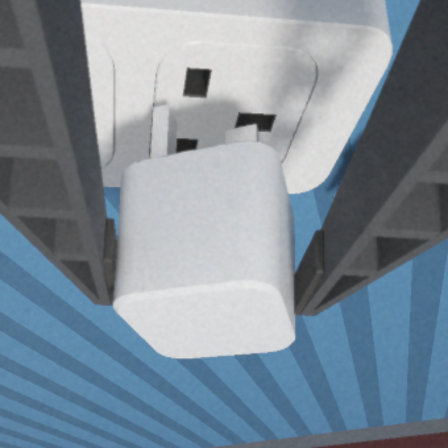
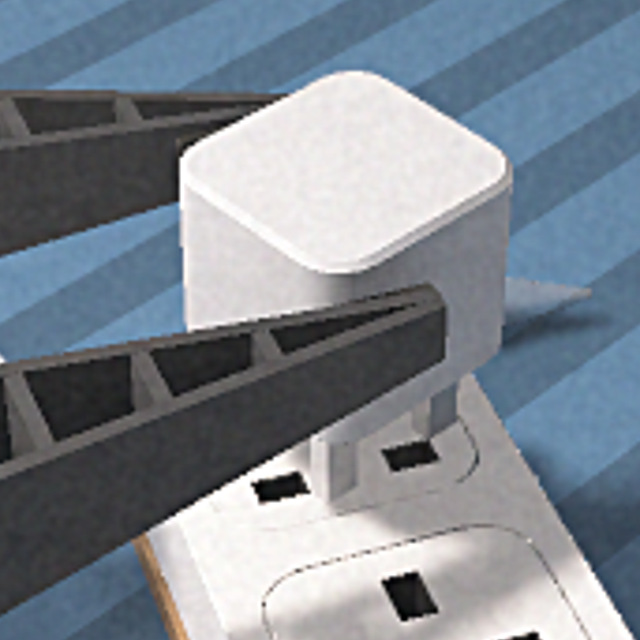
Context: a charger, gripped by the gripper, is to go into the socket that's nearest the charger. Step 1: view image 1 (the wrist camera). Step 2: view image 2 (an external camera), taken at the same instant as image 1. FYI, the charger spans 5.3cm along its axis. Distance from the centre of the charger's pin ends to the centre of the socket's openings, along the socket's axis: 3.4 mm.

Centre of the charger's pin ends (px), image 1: [214, 136]
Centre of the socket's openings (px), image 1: [226, 120]
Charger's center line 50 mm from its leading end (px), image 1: [209, 316]
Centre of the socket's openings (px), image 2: [327, 436]
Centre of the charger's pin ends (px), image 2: [343, 429]
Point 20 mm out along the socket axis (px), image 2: [321, 338]
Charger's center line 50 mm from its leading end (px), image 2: [346, 179]
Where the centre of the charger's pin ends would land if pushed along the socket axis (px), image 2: [344, 445]
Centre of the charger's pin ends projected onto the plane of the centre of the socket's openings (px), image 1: [213, 125]
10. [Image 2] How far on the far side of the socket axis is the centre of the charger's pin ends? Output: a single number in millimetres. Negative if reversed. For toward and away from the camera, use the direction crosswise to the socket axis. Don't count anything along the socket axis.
-2.7
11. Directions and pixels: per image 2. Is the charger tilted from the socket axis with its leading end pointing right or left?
Left
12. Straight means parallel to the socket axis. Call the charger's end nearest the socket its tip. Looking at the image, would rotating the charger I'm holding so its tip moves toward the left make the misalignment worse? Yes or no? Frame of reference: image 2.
Yes
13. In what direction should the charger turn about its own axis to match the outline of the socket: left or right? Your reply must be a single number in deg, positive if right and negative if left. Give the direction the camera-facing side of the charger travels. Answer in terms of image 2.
-25
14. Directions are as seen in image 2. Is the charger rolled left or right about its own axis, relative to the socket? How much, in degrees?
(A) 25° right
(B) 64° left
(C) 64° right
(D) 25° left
A
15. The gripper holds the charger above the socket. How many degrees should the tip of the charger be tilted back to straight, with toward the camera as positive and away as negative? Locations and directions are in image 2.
+4°
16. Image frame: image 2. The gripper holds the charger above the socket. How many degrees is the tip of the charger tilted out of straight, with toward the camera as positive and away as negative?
-4°
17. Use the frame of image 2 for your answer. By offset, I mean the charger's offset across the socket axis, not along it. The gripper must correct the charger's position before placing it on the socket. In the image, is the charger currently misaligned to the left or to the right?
To the right
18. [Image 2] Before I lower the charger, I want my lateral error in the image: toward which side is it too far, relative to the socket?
The right.
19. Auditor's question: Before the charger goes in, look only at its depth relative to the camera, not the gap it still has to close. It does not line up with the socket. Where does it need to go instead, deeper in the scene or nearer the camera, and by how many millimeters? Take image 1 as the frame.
Nearer the camera, 1.0 mm
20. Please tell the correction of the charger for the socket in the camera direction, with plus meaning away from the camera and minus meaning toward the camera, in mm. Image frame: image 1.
-1.0 mm
